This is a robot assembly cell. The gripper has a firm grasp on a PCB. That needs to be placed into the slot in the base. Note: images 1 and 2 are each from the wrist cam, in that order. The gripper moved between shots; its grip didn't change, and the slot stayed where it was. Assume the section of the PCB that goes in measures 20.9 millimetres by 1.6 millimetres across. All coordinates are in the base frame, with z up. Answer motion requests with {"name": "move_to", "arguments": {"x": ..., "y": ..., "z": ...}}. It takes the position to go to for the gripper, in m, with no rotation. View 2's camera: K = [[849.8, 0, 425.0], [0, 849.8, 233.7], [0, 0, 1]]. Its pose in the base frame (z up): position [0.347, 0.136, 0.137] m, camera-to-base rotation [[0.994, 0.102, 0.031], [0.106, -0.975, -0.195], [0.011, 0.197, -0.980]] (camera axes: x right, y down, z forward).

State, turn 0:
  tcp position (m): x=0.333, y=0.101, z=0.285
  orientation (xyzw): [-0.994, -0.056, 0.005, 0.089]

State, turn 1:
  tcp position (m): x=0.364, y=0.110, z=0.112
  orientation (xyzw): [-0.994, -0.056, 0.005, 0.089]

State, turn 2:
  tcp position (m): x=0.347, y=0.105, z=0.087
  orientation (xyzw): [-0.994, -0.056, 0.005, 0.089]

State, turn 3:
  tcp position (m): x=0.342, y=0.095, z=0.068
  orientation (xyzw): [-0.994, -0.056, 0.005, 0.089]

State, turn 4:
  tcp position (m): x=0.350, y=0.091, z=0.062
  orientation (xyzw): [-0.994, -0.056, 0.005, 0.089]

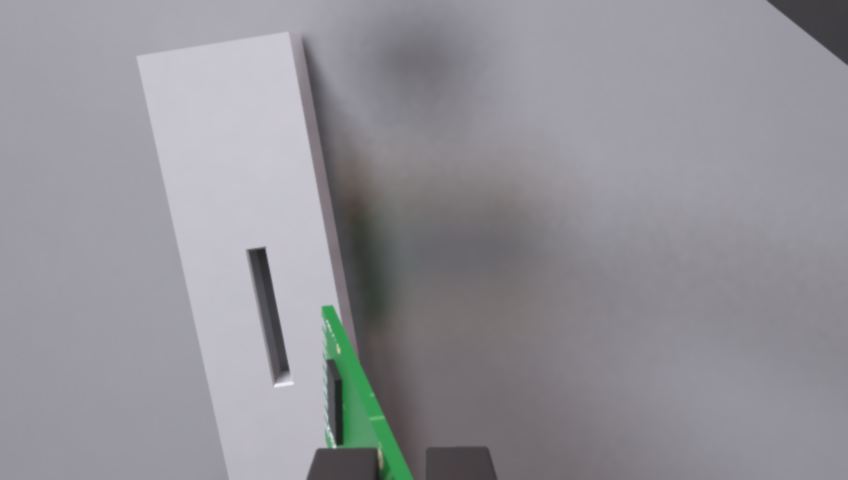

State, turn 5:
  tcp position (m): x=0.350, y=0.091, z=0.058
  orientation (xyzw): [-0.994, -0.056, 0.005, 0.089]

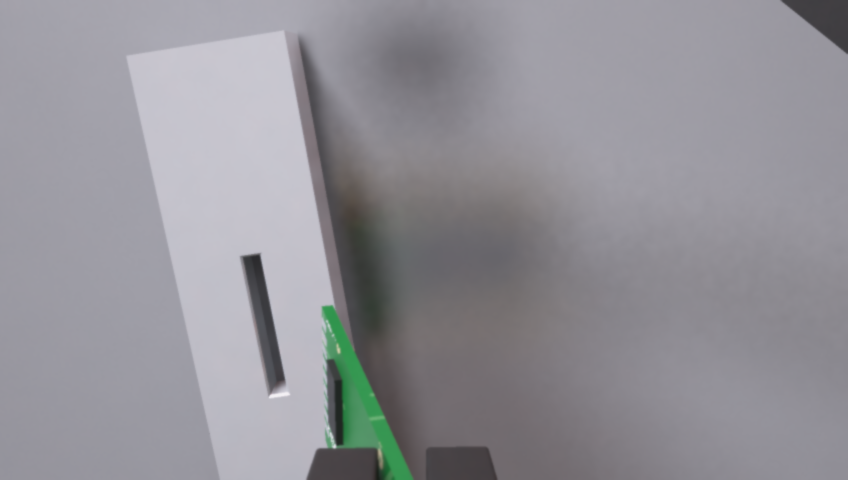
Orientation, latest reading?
[-0.994, -0.056, 0.005, 0.089]

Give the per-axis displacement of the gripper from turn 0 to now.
x=0.017, y=-0.010, z=-0.227

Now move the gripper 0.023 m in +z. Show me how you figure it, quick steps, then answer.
Now at x=0.350, y=0.091, z=0.058
Move by x=0.000, y=0.000, z=0.023
x: 0.350 + 0.000 = 0.350
y: 0.091 + 0.000 = 0.091
z: 0.058 + 0.023 = 0.081
Answer: {"name": "move_to", "arguments": {"x": 0.350, "y": 0.091, "z": 0.081}}

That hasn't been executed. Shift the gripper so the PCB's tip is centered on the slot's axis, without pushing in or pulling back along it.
{"name": "move_to", "arguments": {"x": 0.339, "y": 0.094, "z": 0.058}}
